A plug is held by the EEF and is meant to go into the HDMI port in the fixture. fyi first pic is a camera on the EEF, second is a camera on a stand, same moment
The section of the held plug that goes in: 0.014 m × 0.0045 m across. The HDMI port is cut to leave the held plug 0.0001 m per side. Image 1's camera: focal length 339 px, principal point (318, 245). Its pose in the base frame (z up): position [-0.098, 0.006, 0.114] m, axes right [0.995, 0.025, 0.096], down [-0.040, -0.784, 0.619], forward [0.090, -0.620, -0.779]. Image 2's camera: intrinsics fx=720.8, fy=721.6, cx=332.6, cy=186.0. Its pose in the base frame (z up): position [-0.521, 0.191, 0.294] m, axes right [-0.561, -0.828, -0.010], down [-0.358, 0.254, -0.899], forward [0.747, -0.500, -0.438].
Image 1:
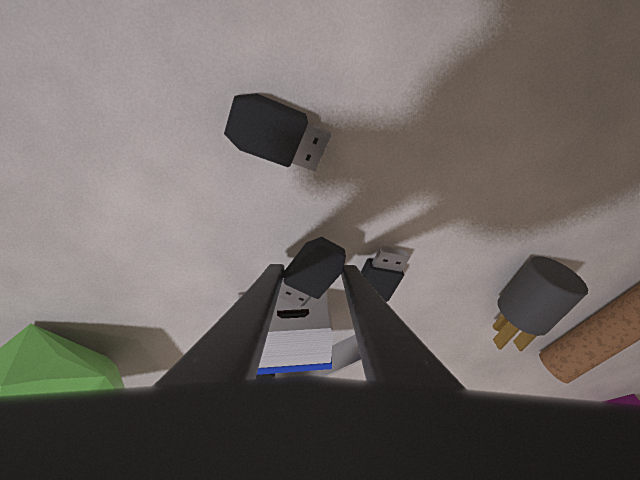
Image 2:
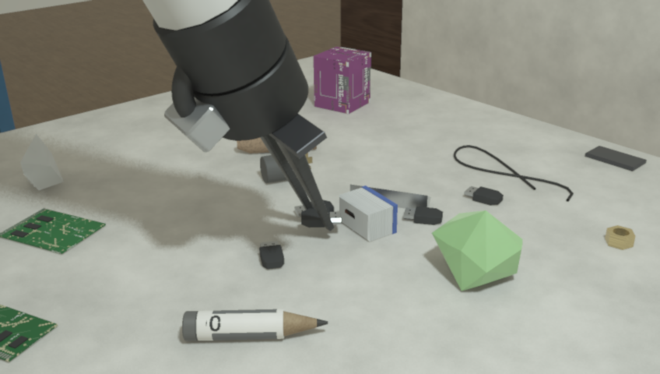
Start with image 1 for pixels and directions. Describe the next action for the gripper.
Swing the plug's tail end 32 degrees left, pivoting on its leading end. Turn it 5 degrees counterclockwise, as seen from its tail end. Move the plug 1.2 mm right. Then push it straight in.
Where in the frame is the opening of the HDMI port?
(293, 313)
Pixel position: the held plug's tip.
(289, 298)
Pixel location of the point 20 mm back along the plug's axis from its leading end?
(315, 267)
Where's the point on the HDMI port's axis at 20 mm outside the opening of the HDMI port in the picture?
(292, 281)
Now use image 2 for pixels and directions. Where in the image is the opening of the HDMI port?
(349, 213)
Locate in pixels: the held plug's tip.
(340, 217)
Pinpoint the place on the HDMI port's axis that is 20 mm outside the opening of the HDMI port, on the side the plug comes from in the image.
(329, 220)
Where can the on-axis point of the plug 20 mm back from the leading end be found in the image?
(316, 217)
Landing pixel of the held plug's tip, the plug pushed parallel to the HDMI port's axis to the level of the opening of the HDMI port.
(350, 213)
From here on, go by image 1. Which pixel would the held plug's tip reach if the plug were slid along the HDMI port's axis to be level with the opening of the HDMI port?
(290, 314)
